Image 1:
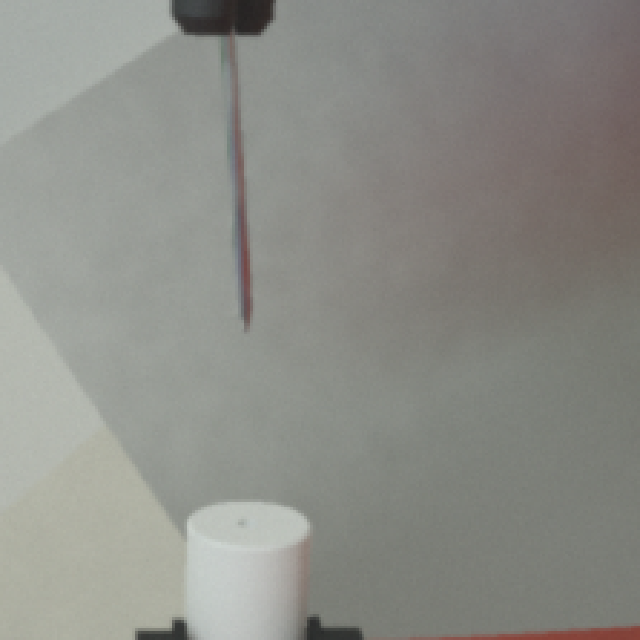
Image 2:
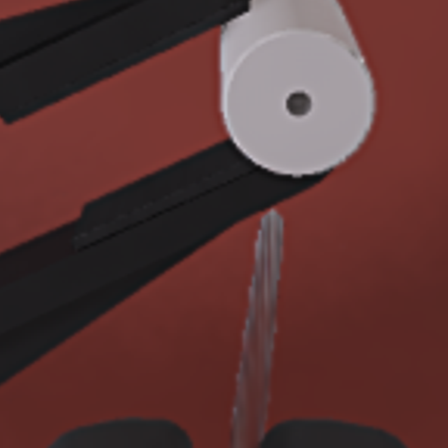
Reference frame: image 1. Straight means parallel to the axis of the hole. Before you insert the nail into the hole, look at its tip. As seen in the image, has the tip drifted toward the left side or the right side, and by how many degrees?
The right side, 5 degrees

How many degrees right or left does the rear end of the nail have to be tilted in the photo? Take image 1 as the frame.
5° right.

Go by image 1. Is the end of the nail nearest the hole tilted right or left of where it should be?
right

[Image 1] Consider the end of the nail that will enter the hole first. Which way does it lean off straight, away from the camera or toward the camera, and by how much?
Away from the camera, 4°

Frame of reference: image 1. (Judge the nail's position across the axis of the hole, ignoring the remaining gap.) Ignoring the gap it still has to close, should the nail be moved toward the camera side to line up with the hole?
No

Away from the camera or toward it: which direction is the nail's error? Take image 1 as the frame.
Toward the camera.

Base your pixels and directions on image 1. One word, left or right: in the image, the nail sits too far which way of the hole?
left
